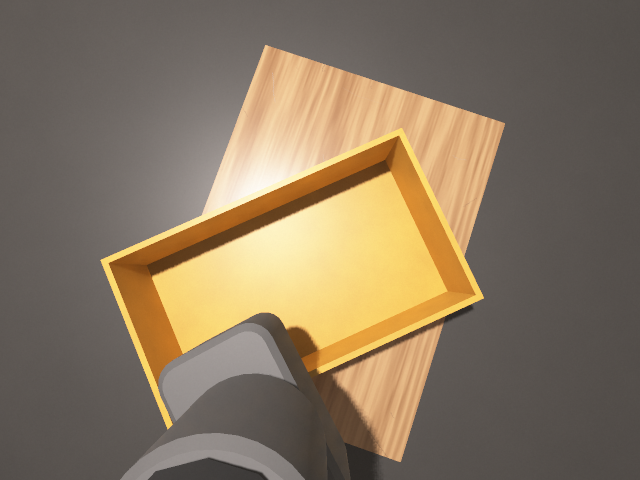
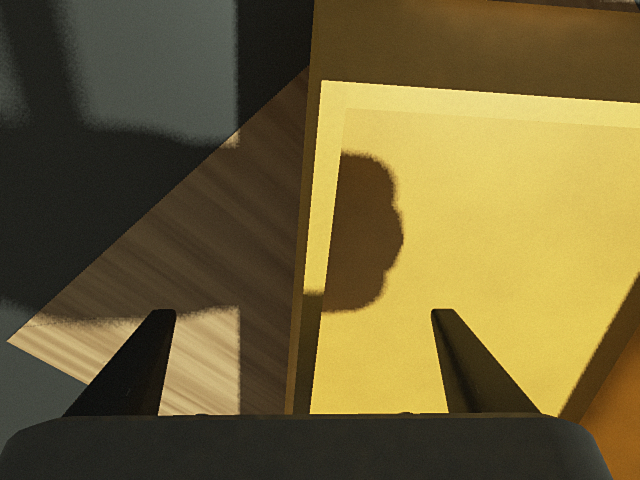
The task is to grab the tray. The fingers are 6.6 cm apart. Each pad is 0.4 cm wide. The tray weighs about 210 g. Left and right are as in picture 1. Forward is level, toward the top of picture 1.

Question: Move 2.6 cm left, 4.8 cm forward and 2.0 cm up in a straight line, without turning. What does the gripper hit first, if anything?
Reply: The tray
